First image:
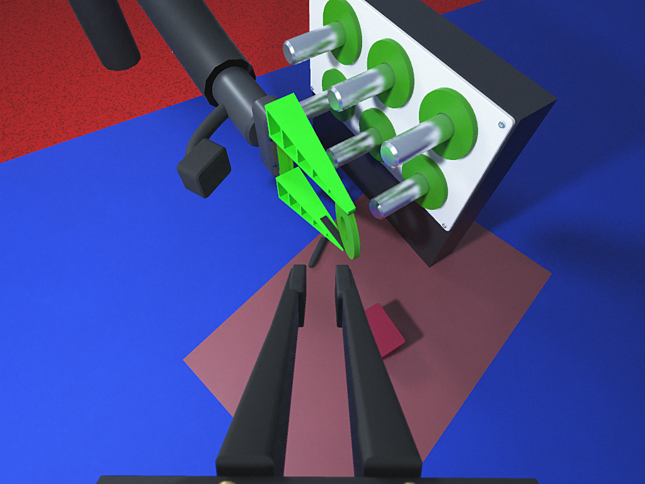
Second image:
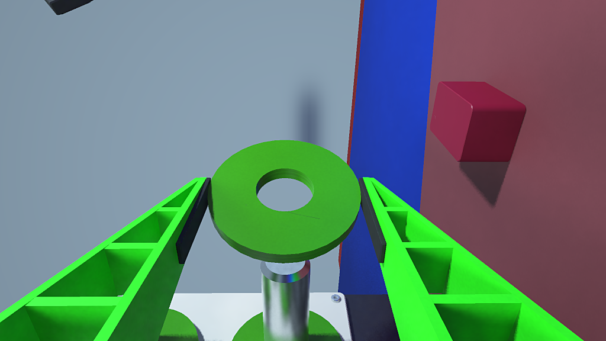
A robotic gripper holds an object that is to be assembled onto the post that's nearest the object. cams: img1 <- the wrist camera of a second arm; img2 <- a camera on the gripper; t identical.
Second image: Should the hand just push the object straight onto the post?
Not yet. Tilt the object's tail end 18 degrees away from the camera, pivoting on its leading end. Shift the object 1.9 mm towards the camera. Then guide it straight on.
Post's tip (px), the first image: [374, 210]
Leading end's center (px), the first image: [350, 226]
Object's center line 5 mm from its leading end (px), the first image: [344, 228]
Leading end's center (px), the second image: [285, 198]
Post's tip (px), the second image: [285, 260]
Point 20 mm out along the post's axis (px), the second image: [284, 216]
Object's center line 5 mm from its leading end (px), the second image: [284, 188]
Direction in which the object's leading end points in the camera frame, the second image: [-0.03, 0.71, 0.70]
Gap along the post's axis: 26.1 mm
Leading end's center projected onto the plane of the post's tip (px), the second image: [285, 257]
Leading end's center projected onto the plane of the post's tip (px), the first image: [375, 212]
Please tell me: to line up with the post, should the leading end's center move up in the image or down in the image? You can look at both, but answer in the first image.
Up
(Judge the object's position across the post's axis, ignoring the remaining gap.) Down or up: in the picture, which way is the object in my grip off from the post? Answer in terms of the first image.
down
